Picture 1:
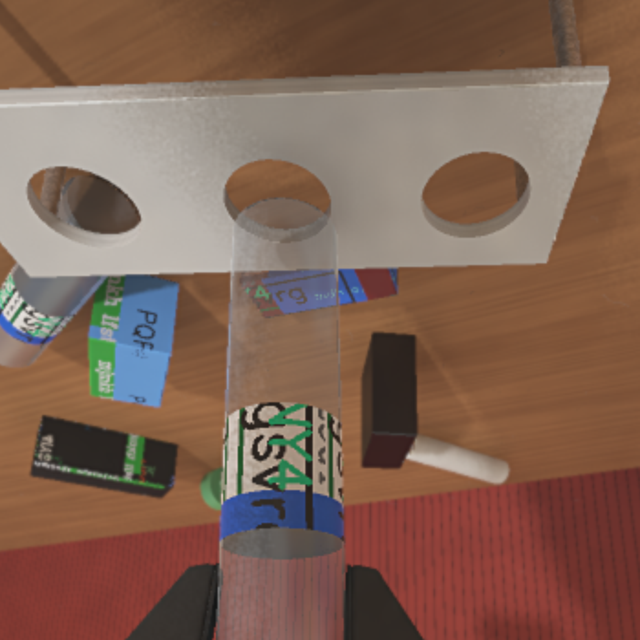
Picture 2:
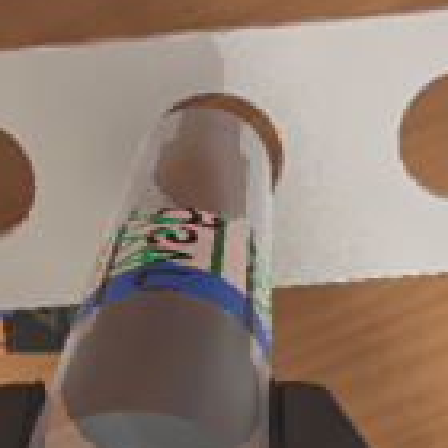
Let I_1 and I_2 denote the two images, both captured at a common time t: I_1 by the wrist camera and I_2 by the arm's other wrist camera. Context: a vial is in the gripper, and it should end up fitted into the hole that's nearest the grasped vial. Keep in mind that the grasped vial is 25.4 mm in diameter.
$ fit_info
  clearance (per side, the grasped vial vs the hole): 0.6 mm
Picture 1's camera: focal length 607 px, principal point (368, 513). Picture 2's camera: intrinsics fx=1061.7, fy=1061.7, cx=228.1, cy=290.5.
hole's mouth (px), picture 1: (278, 204)
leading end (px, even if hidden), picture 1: (285, 235)
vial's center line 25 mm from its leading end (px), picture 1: (284, 323)
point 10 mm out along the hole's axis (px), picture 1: (276, 237)
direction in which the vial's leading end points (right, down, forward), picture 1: [-0.03, -0.95, 0.30]
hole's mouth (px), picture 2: (215, 159)
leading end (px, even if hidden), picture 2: (202, 171)
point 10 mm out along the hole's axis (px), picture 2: (214, 176)
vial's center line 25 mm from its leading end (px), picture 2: (193, 220)
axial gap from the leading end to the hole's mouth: 9 mm
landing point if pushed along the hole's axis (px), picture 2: (203, 157)
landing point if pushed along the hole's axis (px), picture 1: (287, 206)
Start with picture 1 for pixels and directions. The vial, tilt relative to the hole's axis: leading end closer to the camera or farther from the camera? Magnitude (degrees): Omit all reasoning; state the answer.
0.8 degrees farther
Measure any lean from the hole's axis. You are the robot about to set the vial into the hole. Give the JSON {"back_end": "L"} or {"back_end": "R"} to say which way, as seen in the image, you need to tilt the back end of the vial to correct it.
{"back_end": "L"}
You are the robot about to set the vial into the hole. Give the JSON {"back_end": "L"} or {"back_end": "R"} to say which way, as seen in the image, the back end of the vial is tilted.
{"back_end": "R"}
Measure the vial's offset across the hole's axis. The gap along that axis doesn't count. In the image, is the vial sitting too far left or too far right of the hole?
Right
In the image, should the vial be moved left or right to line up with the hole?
Left
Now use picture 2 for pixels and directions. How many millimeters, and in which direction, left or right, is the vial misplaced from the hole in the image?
2 mm, left
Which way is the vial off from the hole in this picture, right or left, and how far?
Left, 2 mm
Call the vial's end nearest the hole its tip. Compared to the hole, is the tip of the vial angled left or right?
Right.
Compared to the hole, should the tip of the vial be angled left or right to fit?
Left.
